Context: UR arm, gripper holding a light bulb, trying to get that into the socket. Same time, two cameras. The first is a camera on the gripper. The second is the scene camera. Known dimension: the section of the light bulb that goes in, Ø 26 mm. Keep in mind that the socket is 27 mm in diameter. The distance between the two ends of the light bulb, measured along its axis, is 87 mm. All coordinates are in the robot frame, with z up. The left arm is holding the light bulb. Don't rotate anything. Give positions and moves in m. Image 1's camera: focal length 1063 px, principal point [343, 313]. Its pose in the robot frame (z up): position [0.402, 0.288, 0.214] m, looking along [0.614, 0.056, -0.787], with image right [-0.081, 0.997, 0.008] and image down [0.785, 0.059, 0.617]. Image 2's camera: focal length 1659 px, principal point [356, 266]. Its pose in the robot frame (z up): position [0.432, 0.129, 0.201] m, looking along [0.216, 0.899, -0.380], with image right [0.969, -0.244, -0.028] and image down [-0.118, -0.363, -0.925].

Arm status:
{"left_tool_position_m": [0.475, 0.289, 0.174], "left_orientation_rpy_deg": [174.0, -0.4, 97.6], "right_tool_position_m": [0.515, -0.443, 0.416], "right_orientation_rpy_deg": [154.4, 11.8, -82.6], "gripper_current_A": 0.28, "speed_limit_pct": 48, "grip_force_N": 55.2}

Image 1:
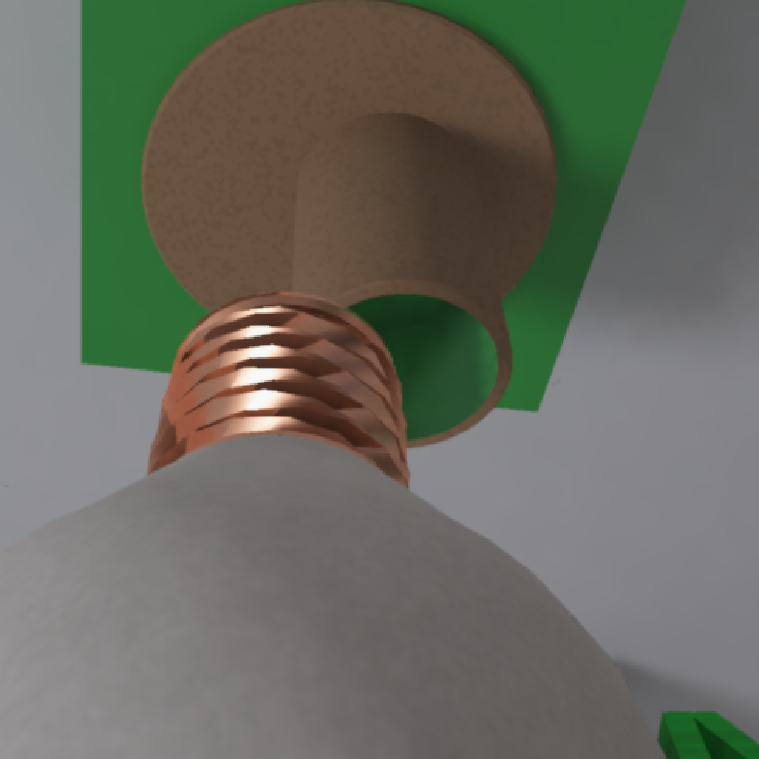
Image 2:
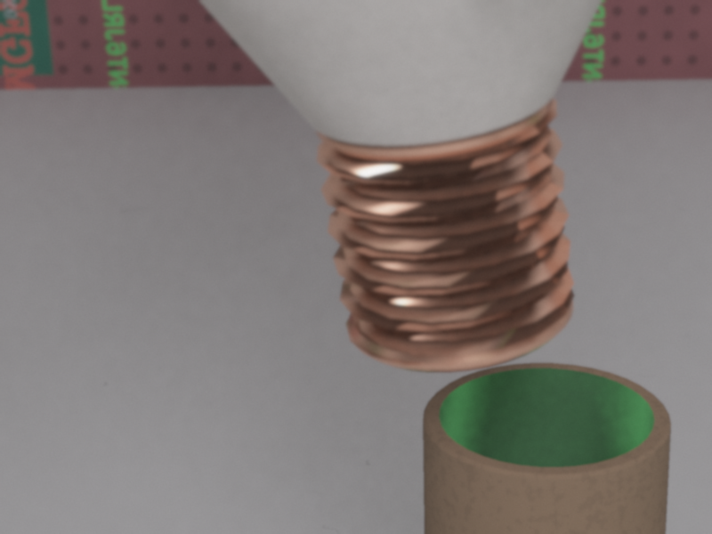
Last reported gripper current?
0.28 A
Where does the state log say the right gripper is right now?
[0.515, -0.443, 0.416]
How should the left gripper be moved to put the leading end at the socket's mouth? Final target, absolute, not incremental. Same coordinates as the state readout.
[0.491, 0.305, 0.152]
